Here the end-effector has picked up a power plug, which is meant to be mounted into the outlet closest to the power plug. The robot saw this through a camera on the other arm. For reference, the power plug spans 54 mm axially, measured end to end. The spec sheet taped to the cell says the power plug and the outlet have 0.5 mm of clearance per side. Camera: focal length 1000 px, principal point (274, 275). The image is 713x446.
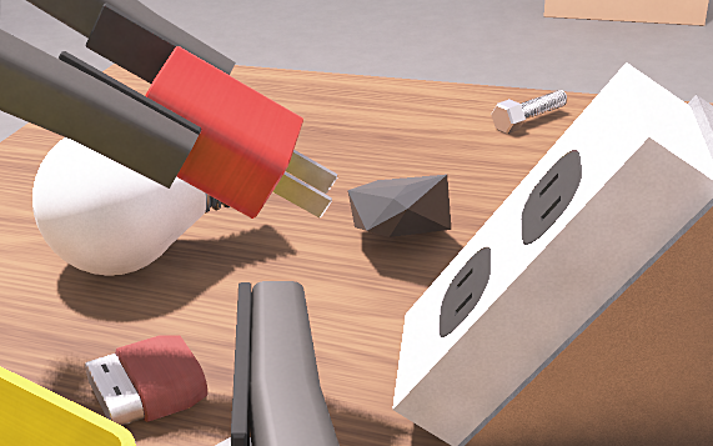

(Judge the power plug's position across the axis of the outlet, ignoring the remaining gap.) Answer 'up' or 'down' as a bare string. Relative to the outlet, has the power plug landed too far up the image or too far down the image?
up
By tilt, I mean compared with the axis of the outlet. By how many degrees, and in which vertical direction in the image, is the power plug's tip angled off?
3° up
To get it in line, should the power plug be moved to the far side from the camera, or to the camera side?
To the camera side, 3.6 mm.
